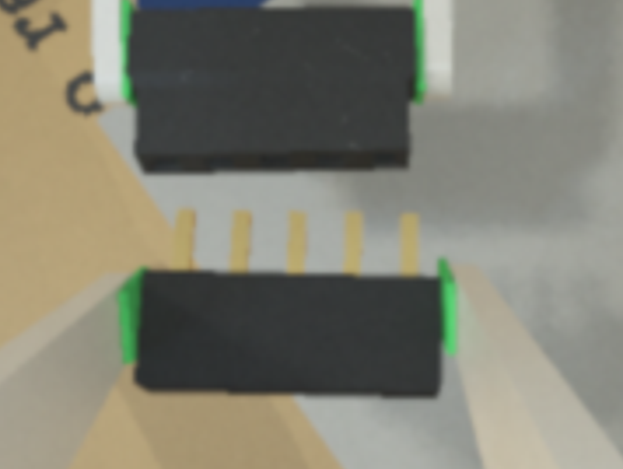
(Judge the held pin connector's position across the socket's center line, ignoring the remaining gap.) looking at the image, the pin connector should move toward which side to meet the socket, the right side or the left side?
the left side
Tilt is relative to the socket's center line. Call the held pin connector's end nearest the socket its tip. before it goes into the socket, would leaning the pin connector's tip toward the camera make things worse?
yes
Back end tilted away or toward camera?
away
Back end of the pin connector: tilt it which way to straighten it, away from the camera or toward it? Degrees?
Toward the camera, 4°
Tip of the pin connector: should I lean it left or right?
Left.
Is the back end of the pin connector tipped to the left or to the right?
left
